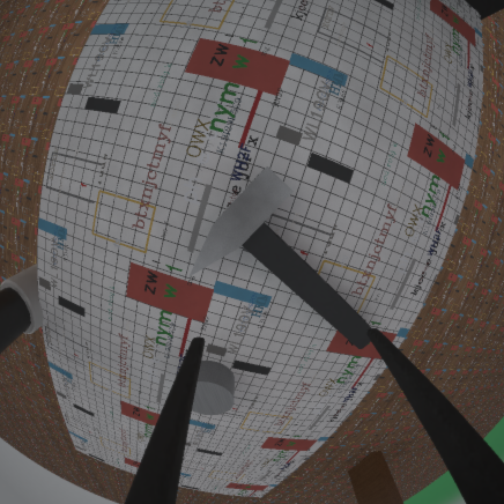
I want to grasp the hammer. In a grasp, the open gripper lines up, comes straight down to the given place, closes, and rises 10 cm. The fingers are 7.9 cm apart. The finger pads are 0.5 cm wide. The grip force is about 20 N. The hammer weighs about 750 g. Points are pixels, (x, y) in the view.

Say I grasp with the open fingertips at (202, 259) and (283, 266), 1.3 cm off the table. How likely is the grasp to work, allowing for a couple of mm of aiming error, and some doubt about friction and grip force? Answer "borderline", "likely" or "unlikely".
unlikely
